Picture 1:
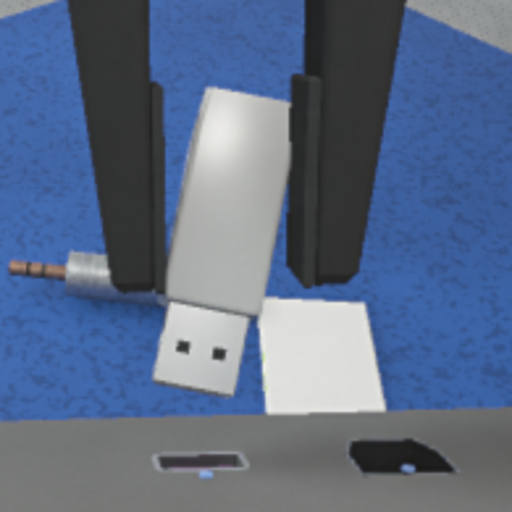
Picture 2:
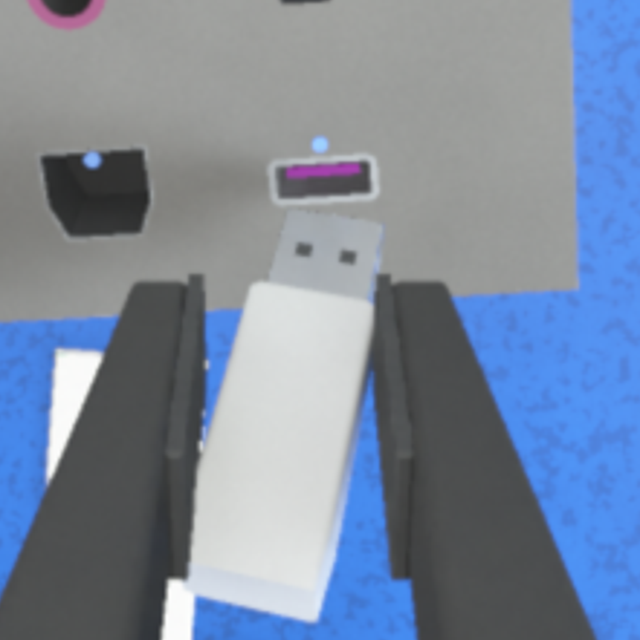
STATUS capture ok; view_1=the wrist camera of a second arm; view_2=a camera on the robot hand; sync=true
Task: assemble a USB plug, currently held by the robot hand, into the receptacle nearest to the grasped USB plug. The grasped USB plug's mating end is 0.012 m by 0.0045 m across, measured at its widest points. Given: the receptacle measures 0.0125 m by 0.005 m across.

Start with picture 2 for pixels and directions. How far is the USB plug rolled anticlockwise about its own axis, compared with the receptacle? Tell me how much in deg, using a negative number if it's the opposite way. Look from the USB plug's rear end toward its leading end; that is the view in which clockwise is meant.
-6.1
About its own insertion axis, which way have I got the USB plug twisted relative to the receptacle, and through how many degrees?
Clockwise, through 6.1 degrees.
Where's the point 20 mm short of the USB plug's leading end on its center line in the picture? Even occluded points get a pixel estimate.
[299, 373]
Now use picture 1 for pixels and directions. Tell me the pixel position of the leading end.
[191, 390]
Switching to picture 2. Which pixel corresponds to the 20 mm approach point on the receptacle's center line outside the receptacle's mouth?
[320, 262]
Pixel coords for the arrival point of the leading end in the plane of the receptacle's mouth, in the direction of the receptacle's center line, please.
[336, 179]
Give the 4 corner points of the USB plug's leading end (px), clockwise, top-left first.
[287, 206], [384, 222], [384, 243], [288, 227]
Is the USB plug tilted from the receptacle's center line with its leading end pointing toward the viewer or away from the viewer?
toward
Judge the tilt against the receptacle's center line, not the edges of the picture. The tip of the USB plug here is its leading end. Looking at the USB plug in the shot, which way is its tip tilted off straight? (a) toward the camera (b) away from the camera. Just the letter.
a
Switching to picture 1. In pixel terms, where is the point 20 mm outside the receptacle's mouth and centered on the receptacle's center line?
[205, 335]
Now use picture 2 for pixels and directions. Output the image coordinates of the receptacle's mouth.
[323, 179]
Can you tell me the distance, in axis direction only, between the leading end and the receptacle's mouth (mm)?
12
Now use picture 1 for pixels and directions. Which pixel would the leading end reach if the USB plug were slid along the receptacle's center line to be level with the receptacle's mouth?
[188, 461]
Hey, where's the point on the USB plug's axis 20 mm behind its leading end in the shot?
[218, 257]
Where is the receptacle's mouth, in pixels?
[200, 461]
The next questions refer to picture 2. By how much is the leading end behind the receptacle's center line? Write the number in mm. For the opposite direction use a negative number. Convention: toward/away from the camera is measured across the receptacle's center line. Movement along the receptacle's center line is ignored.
0
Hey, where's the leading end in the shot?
[335, 225]
